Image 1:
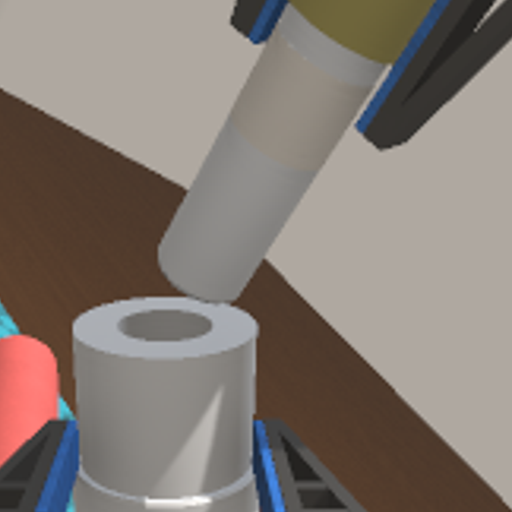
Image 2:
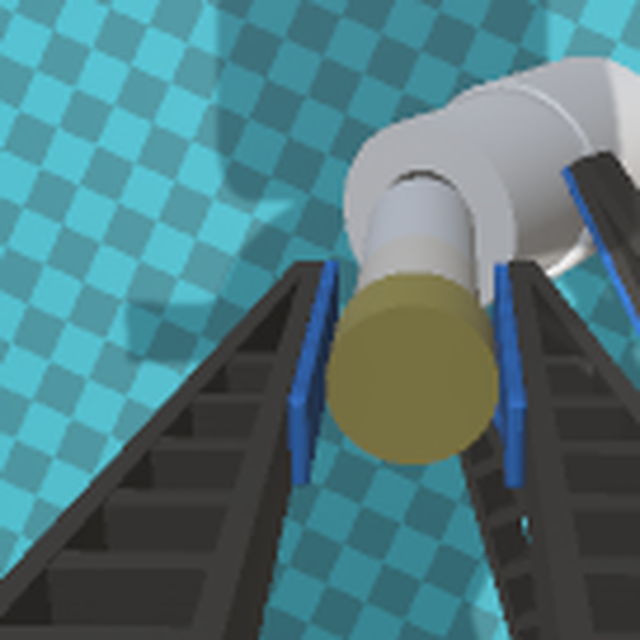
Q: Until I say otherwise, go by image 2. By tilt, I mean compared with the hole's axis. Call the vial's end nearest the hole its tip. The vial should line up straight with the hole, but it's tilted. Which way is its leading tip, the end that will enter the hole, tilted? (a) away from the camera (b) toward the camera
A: a
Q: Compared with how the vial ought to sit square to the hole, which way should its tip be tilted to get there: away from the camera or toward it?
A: Toward it
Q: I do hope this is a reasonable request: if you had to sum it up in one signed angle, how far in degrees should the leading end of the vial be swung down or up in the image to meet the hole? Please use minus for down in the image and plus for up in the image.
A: -15.8°
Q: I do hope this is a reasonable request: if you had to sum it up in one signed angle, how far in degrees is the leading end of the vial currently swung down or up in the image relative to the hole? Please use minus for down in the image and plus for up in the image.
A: +15.8°
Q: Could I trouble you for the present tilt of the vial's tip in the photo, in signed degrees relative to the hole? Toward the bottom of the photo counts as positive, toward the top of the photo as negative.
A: -15.8°
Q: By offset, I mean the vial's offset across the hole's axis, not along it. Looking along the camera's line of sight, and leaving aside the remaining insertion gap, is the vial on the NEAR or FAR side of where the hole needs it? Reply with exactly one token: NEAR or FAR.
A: NEAR
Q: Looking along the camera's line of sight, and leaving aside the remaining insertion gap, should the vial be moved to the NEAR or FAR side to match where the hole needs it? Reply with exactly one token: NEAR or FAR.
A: FAR
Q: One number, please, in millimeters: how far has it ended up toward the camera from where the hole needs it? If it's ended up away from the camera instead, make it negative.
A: +4.9 mm
